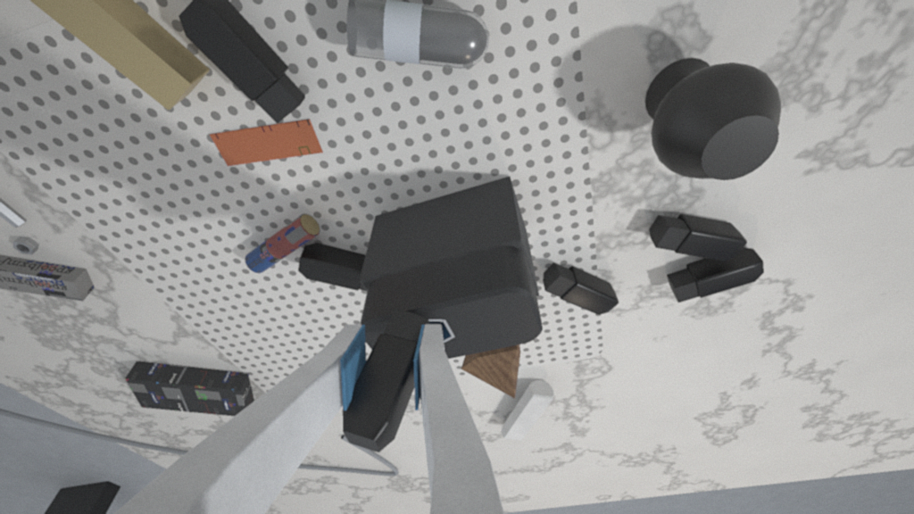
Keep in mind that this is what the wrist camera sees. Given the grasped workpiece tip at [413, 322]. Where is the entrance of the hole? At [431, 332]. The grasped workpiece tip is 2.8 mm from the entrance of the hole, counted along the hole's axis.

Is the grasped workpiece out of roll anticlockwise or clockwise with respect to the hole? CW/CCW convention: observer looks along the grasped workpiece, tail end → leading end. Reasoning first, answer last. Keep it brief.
Across its leading end, its midline runs from [397, 318] to [429, 326]
Matched to the hole, that would run from [398, 322] to [428, 323]
So it's rolled about 19° clockwise
Answer: clockwise
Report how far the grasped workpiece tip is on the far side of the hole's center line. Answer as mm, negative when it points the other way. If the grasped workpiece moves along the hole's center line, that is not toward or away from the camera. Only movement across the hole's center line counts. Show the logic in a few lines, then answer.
Leading end at [413, 322], hole at [431, 332]
Gap along the axis ≈ 2.8 mm
Pushed straight in, it lands at [414, 317]
Its miss has a component of 13.7 px nearer to the camera
Scale that way ≈ 1.49 px/mm
Offset = 13.7 / 1.49 = 9.2 mm
Answer: -9.2
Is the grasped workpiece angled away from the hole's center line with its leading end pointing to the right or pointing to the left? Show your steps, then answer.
Leading end at [413, 322]
30 mm back along its center line: [384, 388]
If it were straight, that would be at [407, 387]
The difference has a component of 22.6 px to the left
At about 2.76 px/mm, that's 22.6 / 2.76 = 8.2 mm
Its tail end leans asin(8.2 / 30) = 16° that way, so its leading end points to the right
Answer: right
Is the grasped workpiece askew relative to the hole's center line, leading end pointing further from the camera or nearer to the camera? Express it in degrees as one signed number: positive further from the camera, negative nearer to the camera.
-7
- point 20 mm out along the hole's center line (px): [429, 372]
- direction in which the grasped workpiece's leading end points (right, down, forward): [0.28, -0.71, 0.65]
